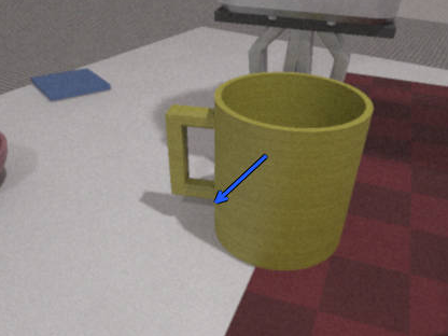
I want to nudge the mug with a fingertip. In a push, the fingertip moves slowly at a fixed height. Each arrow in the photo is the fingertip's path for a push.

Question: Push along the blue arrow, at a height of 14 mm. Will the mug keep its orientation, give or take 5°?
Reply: No.
